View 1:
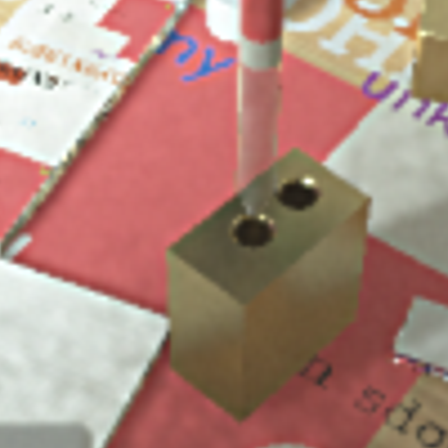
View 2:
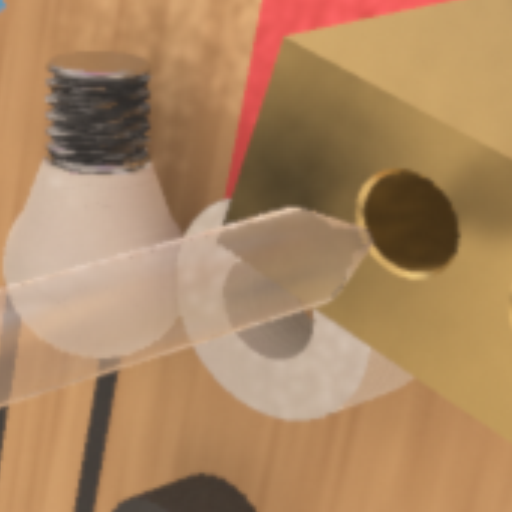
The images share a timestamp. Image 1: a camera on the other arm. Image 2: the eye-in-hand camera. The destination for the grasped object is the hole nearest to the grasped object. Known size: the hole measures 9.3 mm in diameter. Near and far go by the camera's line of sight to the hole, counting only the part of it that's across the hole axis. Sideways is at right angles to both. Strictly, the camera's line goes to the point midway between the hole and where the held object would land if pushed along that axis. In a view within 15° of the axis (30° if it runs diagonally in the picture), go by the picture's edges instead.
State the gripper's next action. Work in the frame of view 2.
It's lined up and straight, so slide it straight in.
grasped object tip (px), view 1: (254, 212)
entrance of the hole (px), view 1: (253, 230)
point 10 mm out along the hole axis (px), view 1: (254, 201)
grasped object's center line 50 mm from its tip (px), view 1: (260, 49)
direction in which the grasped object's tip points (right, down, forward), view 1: [-0.05, 0.65, 0.76]
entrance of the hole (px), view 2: (406, 223)
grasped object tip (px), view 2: (361, 238)
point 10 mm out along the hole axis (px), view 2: (332, 245)
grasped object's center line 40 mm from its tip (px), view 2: (26, 339)
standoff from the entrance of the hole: 6 mm
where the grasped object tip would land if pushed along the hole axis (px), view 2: (407, 225)
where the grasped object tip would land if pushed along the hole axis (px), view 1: (253, 230)
